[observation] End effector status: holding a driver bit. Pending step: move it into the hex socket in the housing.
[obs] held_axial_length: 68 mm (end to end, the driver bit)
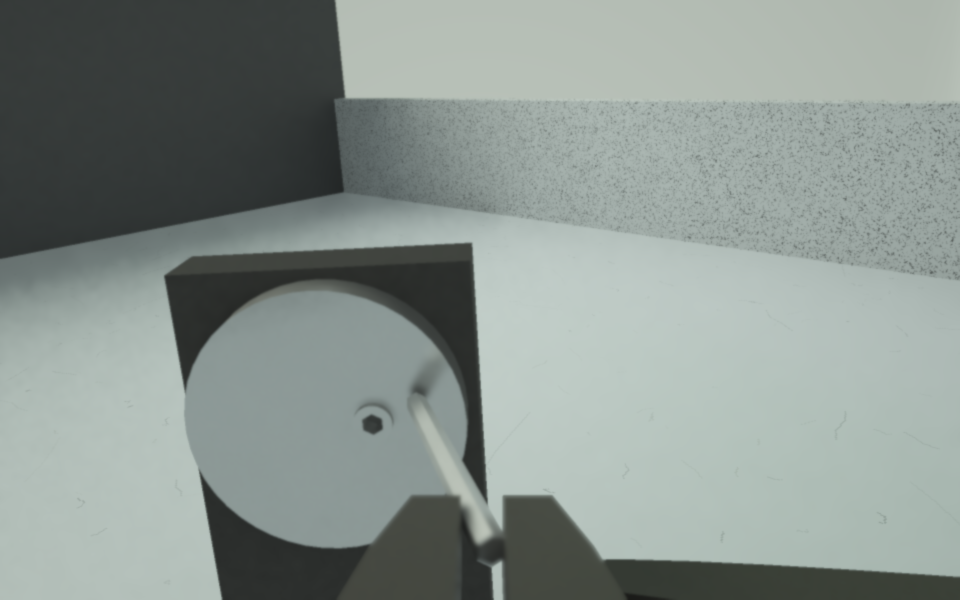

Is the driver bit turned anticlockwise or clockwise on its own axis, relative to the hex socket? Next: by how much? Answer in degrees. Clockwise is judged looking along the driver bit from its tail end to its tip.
4° clockwise
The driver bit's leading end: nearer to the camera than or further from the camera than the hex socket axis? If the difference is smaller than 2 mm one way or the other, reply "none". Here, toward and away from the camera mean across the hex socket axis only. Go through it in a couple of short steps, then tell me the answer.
Tip at x=416, y=402, hex socket at x=372, y=424
Gap along the axis ≈ 0.6 mm
Pushed straight in, it lands at x=416, y=400
Its miss has a component of 34.1 px nearer to the camera
Scale that way ≈ 4.58 px/mm
Offset = 34.1 / 4.58 = 7.4 mm
=> Nearer
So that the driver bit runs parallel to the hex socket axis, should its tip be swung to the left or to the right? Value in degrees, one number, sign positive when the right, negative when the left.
10
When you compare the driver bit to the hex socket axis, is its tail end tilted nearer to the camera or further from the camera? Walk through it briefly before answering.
Tip at x=416, y=402
50 mm back along its center line: x=463, y=494
If it were straight, that would be at x=381, y=555
The difference has a component of 71.1 px nearer to the camera
At about 6.36 px/mm, that's 71.1 / 6.36 = 11.2 mm
Its tail end leans asin(11.2 / 50) = 13° that way, so its tip points further from the camera
=> Nearer
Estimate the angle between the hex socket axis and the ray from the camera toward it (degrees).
28
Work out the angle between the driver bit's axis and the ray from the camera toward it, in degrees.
16
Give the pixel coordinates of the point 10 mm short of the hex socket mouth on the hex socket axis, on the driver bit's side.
x=364, y=448
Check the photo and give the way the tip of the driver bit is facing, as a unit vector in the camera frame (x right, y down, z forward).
[-0.21, -0.13, 0.97]
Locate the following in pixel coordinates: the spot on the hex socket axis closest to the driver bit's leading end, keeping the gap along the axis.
x=372, y=426
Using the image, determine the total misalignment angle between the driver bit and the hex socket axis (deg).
16
